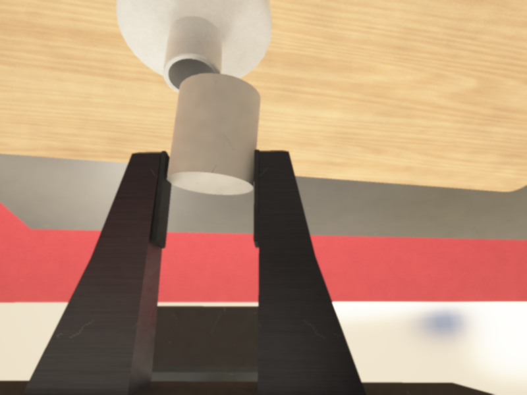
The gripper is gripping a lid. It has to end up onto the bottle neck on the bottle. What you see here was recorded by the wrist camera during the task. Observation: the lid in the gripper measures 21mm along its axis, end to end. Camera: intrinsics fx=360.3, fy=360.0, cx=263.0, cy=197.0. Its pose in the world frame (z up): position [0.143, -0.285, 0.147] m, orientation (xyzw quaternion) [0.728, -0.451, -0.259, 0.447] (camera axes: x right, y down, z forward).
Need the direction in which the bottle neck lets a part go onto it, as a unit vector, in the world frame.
[0.00, 0.00, -1.00]
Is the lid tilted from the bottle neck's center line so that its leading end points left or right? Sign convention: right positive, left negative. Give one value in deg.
+3
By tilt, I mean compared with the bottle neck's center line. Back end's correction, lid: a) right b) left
a
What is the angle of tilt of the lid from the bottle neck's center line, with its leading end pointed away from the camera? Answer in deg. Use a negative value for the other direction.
-16
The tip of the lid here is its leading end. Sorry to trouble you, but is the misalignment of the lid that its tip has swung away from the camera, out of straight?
No
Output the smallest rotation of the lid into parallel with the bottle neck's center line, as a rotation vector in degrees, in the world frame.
[-2, 16, 0]
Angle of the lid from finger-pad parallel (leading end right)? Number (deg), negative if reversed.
+4
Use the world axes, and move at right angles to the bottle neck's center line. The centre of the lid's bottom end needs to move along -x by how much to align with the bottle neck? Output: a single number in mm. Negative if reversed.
+2
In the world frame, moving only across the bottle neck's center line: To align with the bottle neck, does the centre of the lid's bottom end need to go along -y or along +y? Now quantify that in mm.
+y, 6 mm
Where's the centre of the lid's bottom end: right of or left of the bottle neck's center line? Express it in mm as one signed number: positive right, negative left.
+6
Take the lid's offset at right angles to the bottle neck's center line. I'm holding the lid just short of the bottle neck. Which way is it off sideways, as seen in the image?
Right.
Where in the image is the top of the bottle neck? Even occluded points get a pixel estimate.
(192, 77)
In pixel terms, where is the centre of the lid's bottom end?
(220, 94)
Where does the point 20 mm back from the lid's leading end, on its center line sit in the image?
(210, 181)
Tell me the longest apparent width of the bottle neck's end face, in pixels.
59 px
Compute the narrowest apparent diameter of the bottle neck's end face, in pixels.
43 px
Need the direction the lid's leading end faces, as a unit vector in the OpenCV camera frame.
[0.08, -0.97, 0.22]
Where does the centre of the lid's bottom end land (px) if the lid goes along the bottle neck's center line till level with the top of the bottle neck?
(221, 79)
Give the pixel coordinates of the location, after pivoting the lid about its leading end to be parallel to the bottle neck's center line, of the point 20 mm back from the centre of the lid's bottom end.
(217, 171)
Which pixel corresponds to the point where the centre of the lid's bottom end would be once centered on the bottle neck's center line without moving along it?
(190, 92)
